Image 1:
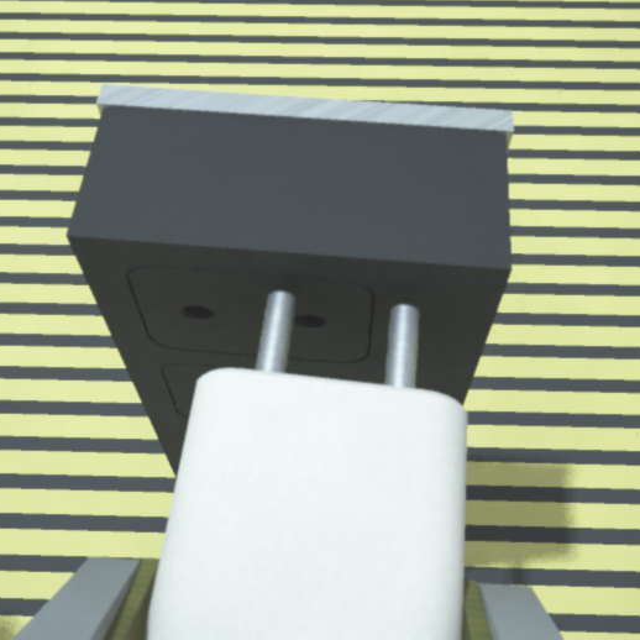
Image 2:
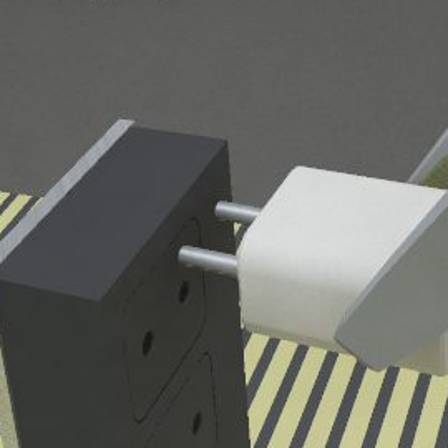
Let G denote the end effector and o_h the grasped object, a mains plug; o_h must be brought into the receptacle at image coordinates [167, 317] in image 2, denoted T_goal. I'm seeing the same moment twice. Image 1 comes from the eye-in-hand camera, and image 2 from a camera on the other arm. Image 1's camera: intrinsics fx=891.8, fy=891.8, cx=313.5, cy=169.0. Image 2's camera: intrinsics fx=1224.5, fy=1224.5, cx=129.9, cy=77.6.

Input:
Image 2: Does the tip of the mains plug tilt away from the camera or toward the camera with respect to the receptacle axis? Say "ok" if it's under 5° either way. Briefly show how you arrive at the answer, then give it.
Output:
If it were straight, the mains plug would be seen about 69° from end-on
It's seen about 67° from end-on
Its back end leans 69 - 67 = 2° toward the camera, so its tip points away from the camera
Answer: ok

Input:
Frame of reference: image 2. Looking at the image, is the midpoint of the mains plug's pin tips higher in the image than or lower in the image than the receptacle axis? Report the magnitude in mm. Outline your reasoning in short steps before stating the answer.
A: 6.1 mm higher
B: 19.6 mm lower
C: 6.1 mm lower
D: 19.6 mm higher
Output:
Tip at [199, 231], receptacle at [167, 317]
Gap along the axis ≈ 2.3 mm
Pushed straight in, it lands at [190, 230]
Its miss has a component of 90.0 px up in the image
Scale that way ≈ 4.59 px/mm
Offset = 90.0 / 4.59 = 19.6 mm
Answer: D

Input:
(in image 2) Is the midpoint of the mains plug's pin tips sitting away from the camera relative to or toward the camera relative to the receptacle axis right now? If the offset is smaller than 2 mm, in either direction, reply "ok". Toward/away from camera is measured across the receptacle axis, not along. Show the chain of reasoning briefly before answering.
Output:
Image 2: tip at [199, 231], receptacle at [167, 317]
Image 1: tip at [343, 302], receptacle at [253, 318]
Let g be the gap along the axis, d the offset away from image 2's camera, and s the offset downward in image 2
s ≈ -19.6 mm
In image 2 it looks 3.3 mm out along the axis: 0.93 g + 0.38 d + 0.01 s = 3.3
In image 1 it looks 13.3 mm across the axis (right is positive): 0.86 d - 0.52 s = 13.3
Solving: g = 2.3 mm, d = 3.6 mm
Answer: away
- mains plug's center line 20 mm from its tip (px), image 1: [328, 429]
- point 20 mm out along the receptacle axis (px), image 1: [237, 435]
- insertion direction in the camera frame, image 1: [0.09, -0.81, 0.57]
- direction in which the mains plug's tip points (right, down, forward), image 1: [0.12, -0.81, 0.57]
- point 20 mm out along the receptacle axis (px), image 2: [253, 335]
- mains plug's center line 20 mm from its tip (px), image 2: [284, 248]
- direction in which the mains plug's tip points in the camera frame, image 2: [-0.88, -0.12, 0.46]
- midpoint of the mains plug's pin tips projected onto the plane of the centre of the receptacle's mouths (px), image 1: [344, 288]
